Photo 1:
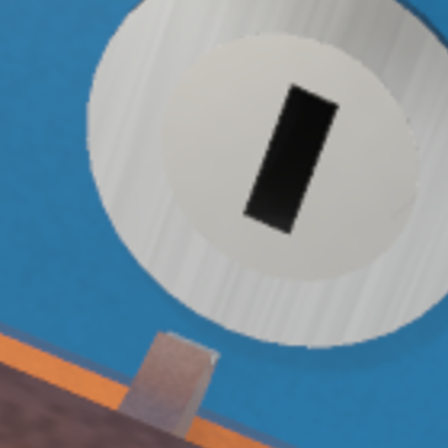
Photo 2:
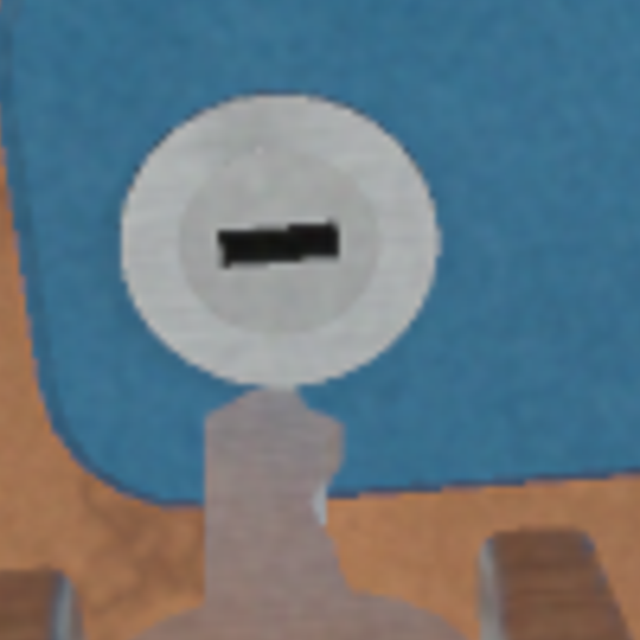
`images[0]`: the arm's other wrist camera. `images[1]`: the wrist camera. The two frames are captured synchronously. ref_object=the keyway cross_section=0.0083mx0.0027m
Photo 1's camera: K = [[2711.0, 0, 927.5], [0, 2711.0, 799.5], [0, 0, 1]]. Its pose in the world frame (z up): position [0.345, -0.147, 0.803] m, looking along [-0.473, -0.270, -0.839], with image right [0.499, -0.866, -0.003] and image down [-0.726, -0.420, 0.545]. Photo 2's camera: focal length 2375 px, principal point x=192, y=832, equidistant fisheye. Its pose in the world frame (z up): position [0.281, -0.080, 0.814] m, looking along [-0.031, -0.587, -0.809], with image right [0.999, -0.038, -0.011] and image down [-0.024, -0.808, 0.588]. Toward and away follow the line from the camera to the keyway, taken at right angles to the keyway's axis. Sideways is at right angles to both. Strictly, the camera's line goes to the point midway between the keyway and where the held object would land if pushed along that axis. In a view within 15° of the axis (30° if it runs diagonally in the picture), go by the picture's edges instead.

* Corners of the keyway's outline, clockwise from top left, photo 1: x=291, y=82, x=339, y=104, x=290, y=235, x=242, y=214
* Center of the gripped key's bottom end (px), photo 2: x=275, y=407
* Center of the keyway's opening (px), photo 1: x=290, y=160
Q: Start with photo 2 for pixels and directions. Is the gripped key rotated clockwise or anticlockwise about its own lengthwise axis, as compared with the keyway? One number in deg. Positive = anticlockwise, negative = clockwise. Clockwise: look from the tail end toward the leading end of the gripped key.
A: -0.3
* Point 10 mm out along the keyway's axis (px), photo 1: x=252, y=227
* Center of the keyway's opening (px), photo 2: x=279, y=244
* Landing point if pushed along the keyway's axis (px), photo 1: x=292, y=175
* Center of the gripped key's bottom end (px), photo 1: x=186, y=363
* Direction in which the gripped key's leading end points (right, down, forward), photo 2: [0.01, -0.59, 0.81]
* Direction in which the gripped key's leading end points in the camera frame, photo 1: [0.00, -0.54, 0.84]
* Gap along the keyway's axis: 25.1 mm
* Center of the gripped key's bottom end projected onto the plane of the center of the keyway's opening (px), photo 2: x=267, y=250
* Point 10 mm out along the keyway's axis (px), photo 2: x=282, y=300
